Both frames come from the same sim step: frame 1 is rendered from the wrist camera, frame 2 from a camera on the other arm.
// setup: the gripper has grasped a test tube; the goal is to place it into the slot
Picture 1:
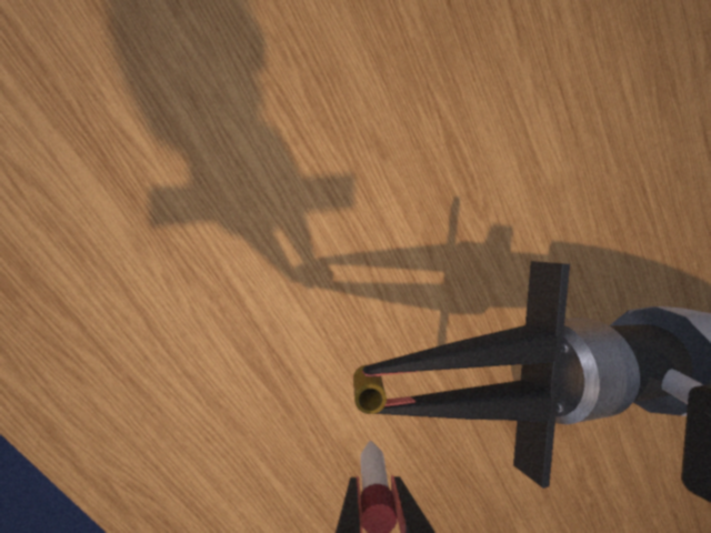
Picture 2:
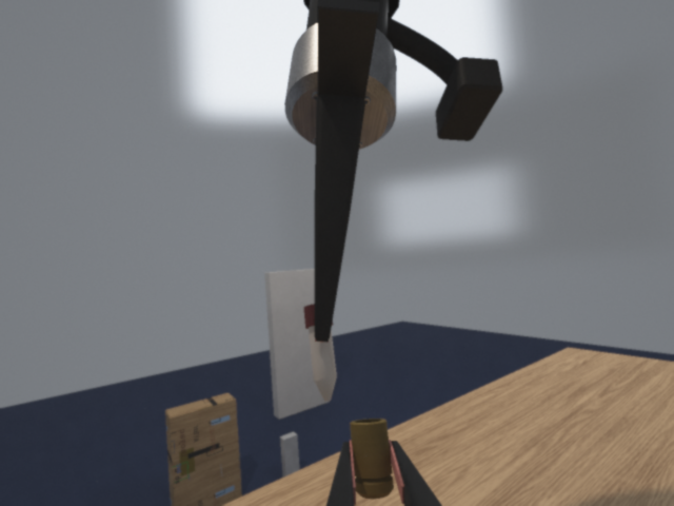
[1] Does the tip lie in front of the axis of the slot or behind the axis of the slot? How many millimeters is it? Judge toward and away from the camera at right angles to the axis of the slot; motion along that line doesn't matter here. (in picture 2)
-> in front, 0.7 mm
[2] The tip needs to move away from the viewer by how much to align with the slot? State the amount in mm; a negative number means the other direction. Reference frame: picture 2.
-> 0.7
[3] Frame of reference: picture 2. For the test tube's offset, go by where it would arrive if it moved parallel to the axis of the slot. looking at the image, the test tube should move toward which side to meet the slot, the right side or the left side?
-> the right side
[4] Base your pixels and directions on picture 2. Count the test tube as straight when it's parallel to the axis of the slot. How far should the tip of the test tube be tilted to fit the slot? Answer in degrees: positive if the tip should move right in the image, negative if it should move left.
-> -3°
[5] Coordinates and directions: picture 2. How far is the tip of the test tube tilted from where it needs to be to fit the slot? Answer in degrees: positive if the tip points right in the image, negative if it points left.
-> +3°
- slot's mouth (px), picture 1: [370, 399]
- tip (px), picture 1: [370, 443]
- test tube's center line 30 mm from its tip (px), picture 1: [376, 499]
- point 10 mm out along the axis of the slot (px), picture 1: [372, 410]
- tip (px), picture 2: [327, 400]
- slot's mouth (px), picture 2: [368, 420]
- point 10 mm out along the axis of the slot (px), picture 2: [365, 393]
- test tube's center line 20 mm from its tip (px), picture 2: [321, 349]
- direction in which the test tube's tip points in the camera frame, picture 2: [0.13, 0.93, -0.33]
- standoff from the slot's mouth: 8.4 mm
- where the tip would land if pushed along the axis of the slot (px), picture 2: [328, 424]
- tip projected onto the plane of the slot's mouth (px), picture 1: [369, 432]
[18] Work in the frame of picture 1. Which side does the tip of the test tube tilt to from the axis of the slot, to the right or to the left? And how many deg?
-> right, 1°
